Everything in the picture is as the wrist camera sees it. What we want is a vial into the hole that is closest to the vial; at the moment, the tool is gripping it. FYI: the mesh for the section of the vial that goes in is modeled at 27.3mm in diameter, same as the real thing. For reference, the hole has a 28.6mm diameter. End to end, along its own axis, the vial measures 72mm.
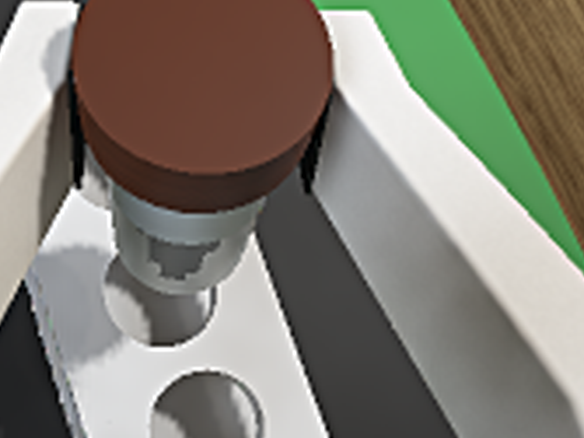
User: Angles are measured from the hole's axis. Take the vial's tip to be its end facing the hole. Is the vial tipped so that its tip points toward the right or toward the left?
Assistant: Its tip points toward the right.
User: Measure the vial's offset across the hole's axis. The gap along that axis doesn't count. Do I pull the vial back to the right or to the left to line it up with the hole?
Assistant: right
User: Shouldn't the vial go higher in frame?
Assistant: No
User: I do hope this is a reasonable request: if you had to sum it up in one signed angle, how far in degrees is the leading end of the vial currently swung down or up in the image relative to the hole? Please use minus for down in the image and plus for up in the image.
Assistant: -3°
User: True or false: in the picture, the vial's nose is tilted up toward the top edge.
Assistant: False
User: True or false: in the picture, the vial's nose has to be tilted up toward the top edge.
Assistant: True
